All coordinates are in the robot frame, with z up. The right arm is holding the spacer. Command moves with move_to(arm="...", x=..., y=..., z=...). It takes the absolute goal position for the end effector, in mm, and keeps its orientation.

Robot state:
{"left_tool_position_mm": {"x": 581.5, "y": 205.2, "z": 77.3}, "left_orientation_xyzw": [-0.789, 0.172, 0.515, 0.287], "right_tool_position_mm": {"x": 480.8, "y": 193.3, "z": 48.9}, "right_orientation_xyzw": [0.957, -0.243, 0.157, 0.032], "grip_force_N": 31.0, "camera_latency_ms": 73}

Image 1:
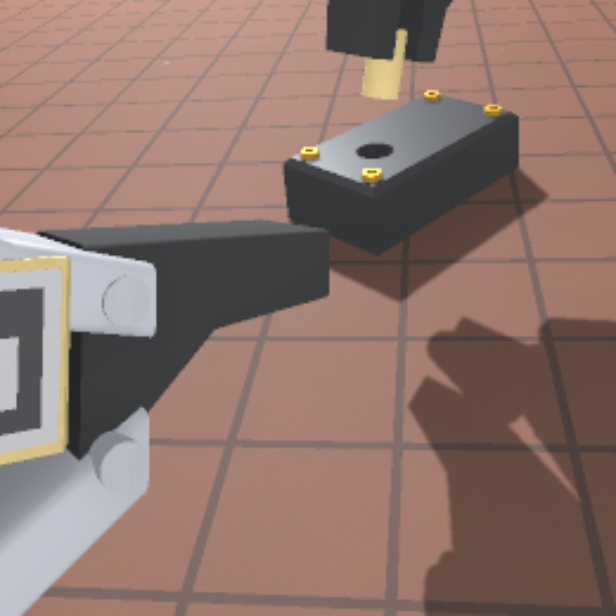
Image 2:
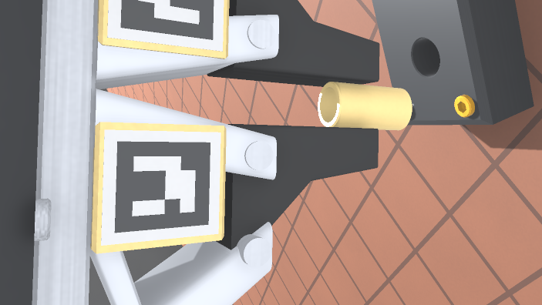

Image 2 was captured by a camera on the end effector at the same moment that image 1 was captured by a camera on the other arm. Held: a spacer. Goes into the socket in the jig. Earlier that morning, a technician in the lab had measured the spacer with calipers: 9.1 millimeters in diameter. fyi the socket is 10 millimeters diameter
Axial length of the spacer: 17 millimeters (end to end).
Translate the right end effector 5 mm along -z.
move_to(arm="right", x=480.8, y=193.3, z=43.9)
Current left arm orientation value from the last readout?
[-0.789, 0.172, 0.515, 0.287]
